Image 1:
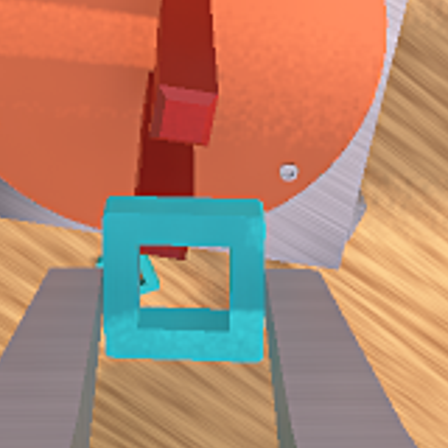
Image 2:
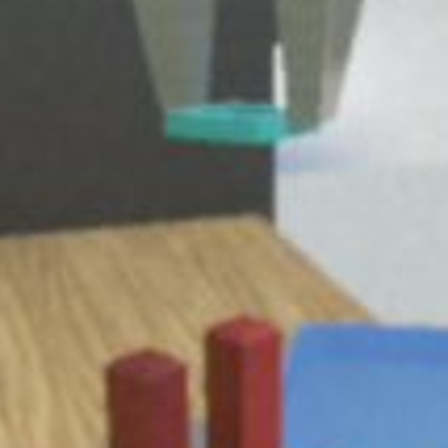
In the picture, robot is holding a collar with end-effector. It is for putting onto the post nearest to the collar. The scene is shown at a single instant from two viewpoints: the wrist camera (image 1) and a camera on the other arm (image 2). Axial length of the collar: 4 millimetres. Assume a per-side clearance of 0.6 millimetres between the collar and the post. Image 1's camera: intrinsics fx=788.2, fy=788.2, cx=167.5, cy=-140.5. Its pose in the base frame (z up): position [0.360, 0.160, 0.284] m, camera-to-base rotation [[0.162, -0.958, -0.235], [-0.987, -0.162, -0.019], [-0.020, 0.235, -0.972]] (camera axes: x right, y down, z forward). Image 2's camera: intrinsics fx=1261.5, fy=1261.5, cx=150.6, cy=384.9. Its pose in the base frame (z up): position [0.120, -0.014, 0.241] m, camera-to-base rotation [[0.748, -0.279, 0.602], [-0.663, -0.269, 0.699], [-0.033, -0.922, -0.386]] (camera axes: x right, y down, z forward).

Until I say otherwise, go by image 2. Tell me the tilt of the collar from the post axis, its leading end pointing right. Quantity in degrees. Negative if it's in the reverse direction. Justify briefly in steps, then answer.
Leading end at (244, 133)
10 mm back along its center line: (245, 77)
If it were straight, that would be at (243, 77)
The difference has a component of 1.2 px right
At about 5.62 px/mm, that's 1.2 / 5.62 = 0.2 mm
Its tail end leans asin(0.2 / 10) = 1° that way, so its leading end points left
So: -1
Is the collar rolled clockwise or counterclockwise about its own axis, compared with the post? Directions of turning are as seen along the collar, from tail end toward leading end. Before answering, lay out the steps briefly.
Across its leading end, its midline runs from (198, 129) to (292, 137)
Matched to the post, that would run from (204, 128) to (286, 138)
So it's rolled about 10° counterclockwise
So: Counterclockwise
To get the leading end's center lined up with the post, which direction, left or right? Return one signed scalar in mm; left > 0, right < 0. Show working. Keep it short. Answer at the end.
Leading end at (244, 133), post at (242, 322)
Gap along the axis ≈ 36.2 mm
Pushed straight on, it lands at (245, 321)
Its miss has a component of 2.1 px right
Scale that way ≈ 5.22 px/mm
Offset = 2.1 / 5.22 = 0.4 mm
So: 0.4
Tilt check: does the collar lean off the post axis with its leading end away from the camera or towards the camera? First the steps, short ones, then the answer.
If it were straight, the collar would be seen about 78° from end-on
It's seen about 83° from end-on
Its tail end leans 83 - 78 = 5° away from the camera, so its leading end points towards the camera
So: Towards
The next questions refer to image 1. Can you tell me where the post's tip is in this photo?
(183, 121)
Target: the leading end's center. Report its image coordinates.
(184, 267)
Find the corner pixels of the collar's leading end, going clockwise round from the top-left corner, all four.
(106, 194), (263, 198), (261, 339), (108, 334)
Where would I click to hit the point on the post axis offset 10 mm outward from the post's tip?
(183, 154)
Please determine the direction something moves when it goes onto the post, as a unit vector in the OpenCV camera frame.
[0.02, -0.23, 0.97]
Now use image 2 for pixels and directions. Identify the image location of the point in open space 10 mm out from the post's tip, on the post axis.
(242, 272)
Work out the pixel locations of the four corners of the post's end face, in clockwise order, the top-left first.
(215, 322), (242, 313), (271, 322), (243, 332)
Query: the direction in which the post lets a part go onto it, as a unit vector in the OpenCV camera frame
[0.03, 0.92, 0.39]
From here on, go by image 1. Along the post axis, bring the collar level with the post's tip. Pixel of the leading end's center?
(184, 118)
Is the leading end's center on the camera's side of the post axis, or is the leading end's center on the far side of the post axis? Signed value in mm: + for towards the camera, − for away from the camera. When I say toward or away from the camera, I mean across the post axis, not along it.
0.6
